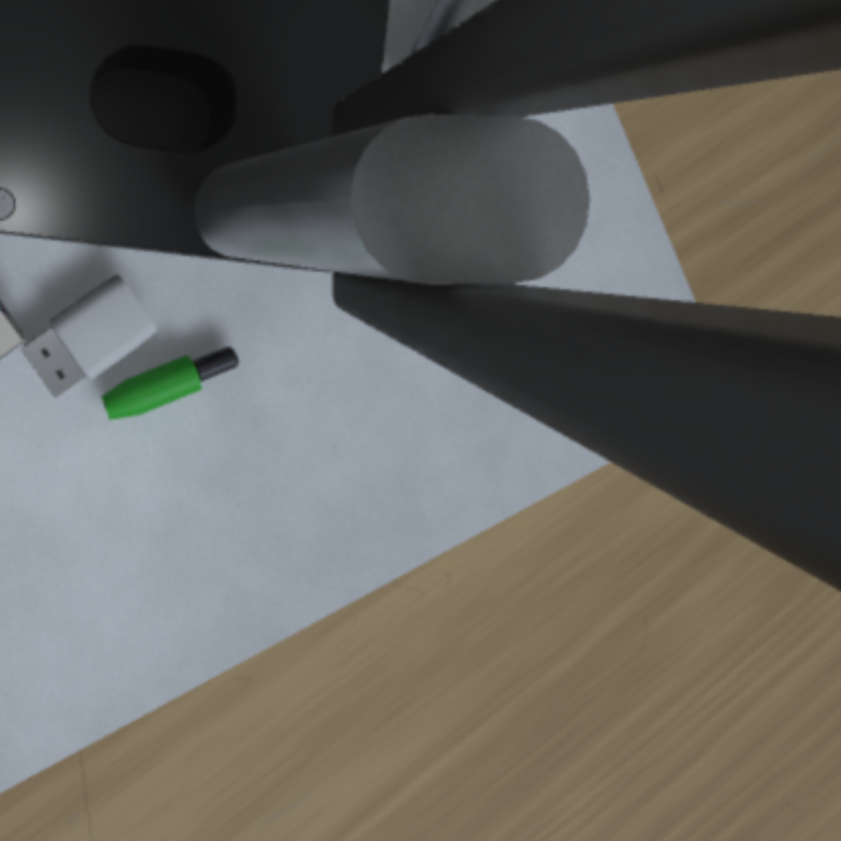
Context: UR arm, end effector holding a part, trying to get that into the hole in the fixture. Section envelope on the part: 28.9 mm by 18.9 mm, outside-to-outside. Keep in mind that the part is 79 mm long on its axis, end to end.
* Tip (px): (264, 210)
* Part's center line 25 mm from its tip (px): (307, 208)
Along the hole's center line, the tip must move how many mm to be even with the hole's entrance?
Hard to tell when looking along the axis: about 0 to 18 mm. A look from the side would help.
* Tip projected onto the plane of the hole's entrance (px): (250, 212)
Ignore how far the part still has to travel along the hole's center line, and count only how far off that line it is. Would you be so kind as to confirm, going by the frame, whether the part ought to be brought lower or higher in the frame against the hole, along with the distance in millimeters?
Higher, 24 mm
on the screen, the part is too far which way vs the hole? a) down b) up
a
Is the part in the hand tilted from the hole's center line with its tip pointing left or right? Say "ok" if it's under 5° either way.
ok
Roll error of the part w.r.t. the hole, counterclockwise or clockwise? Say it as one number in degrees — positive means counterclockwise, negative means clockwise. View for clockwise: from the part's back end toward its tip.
7
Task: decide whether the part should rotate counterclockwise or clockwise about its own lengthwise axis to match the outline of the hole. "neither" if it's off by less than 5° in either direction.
Clockwise
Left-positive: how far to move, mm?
18 mm
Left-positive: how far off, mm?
-18 mm
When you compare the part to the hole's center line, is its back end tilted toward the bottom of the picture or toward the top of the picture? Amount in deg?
Down, 1°
